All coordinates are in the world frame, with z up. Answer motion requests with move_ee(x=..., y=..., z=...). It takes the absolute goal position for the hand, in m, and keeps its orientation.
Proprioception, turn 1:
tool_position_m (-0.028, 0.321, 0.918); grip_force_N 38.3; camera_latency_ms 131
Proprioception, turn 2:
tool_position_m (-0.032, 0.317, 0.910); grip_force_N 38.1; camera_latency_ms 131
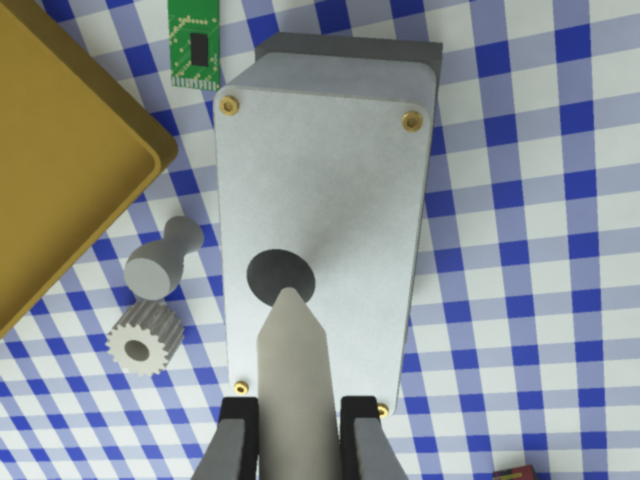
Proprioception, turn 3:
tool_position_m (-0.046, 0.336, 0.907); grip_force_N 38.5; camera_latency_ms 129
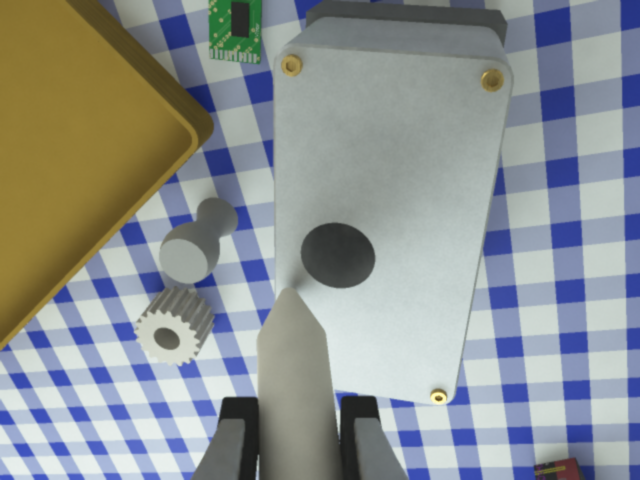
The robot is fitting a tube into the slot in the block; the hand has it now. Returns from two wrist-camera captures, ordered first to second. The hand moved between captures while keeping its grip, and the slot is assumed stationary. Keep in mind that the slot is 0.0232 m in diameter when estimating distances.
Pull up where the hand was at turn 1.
(-0.028, 0.321, 0.918)
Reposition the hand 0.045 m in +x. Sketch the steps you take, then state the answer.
Now at (-0.046, 0.336, 0.907)
Move by (0.045, 0.000, 0.000)
x: -0.046 + 0.045 = -0.001
y: 0.336 + 0.000 = 0.336
z: 0.907 + 0.000 = 0.907
Answer: move_ee(x=-0.001, y=0.336, z=0.907)
